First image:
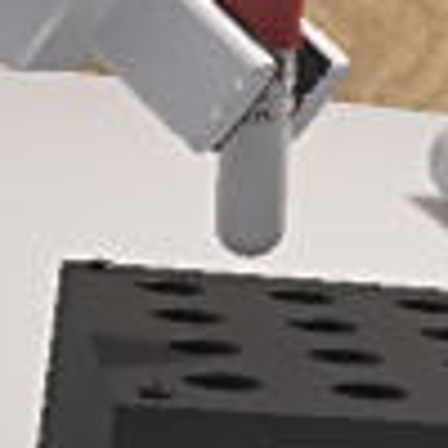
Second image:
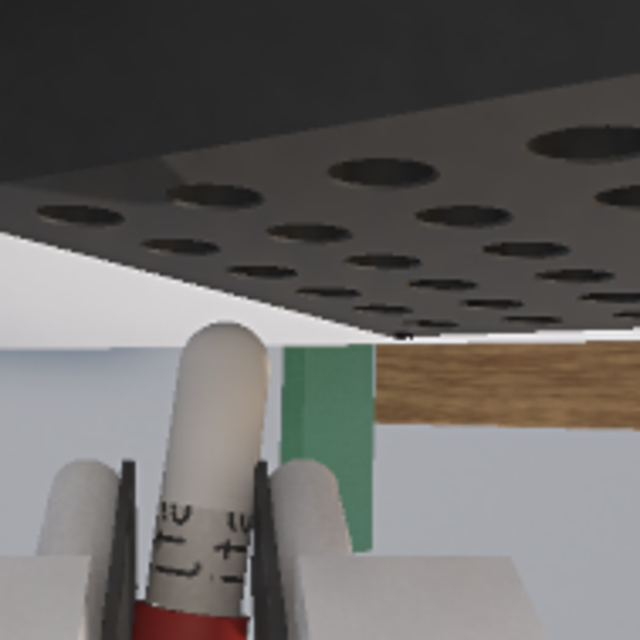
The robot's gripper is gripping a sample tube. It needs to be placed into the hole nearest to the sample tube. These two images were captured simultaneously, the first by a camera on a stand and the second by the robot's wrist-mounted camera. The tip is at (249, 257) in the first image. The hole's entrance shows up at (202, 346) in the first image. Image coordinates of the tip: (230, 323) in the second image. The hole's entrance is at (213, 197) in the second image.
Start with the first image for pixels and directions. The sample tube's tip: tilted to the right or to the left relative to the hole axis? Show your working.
Tip at (249, 257)
30 mm back along its center line: (258, 41)
If it were straight, that would be at (278, 41)
The difference has a component of 19.6 px to the left
At about 7.49 px/mm, that's 19.6 / 7.49 = 2.6 mm
Its back end leans asin(2.6 / 30) = 5° that way, so its tip points to the right
Answer: right

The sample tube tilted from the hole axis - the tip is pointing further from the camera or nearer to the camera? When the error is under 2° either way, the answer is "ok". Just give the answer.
further

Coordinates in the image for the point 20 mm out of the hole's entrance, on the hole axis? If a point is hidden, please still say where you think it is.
(221, 202)

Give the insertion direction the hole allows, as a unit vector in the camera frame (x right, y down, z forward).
[-0.14, 0.99, 0.05]

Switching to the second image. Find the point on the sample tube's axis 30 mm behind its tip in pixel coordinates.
(191, 613)

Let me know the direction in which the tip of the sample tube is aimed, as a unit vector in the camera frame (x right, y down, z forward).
[0.14, -0.96, 0.25]

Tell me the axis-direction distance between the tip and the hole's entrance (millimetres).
12.9 mm

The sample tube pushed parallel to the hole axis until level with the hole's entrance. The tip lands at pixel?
(235, 207)

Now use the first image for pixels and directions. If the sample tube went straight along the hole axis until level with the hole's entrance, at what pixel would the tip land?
(237, 349)

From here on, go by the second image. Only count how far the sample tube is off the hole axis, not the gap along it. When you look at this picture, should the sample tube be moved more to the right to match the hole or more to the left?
left
